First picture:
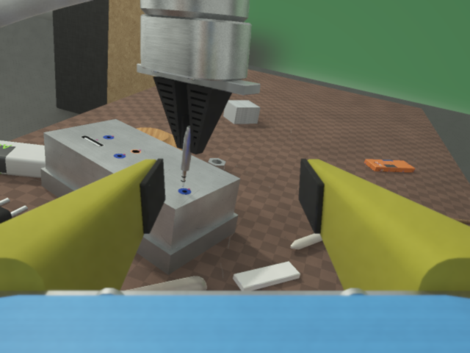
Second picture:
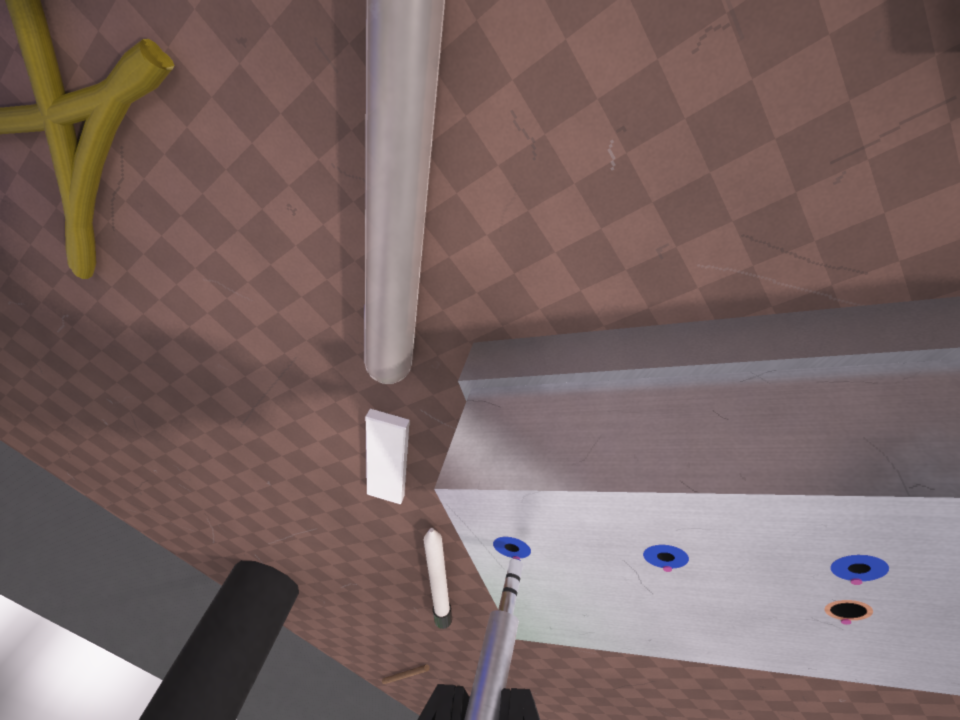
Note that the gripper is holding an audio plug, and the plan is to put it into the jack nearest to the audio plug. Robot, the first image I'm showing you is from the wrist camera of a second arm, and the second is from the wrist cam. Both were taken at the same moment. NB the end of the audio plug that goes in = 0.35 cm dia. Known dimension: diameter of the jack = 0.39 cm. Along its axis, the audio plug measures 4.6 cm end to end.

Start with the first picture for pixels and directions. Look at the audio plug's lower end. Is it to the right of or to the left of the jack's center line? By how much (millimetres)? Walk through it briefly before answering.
Tip at [182, 185], jack at [184, 191]
Gap along the axis ≈ 3.9 mm
Pushed straight in, it lands at [181, 190]
Its miss has a component of 2.8 px to the left
Scale that way ≈ 1.36 px/mm
Offset = 2.8 / 1.36 = 2.1 mm
Answer: 2.1 mm left
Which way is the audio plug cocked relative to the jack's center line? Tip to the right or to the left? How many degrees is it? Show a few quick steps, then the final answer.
Tip at [182, 185]
30 mm back along its center line: [187, 148]
If it were straight, that would be at [186, 148]
The difference has a component of 0.6 px to the right
At about 1.43 px/mm, that's 0.6 / 1.43 = 0.4 mm
Its rear end leans asin(0.4 / 30) = 1° that way, so its tip points to the left
Answer: 1 deg left
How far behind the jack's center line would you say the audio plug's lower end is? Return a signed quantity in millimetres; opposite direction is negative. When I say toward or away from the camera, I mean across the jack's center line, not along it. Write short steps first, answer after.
The first picture: tip at [182, 185], jack at [184, 191]
The second picture: tip at [516, 561], jack at [511, 547]
Let g be the gap along the axis, d the offset away from the first picture's camera, and s the offset to the right in the first picture
s ≈ -2.1 mm
In the first picture it looks 3.8 mm out along the axis: 0.87 g + 0.48 d = 3.8
In the second picture it looks 1.8 mm across the axis (right is positive): 0.87 d - 0.49 s = 1.8
Solving: g = 3.9 mm, d = 0.9 mm
Answer: 0.9
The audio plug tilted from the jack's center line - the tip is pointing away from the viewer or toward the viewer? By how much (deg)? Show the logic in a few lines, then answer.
Tip at [182, 185]
30 mm back along its center line: [187, 148]
If it were straight, that would be at [186, 148]
The difference has a component of 0.2 px toward the viewer
At about 0.55 px/mm, that's 0.2 / 0.55 = 0.4 mm
Its rear end leans asin(0.4 / 30) = 1° that way, so its tip points away from the viewer
Answer: 1 deg away
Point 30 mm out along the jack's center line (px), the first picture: [189, 154]
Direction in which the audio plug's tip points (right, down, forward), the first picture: [-0.18, 0.87, 0.46]
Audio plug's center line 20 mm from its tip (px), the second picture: [498, 645]
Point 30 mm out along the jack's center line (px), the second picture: [485, 676]
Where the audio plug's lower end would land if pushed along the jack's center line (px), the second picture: [519, 546]
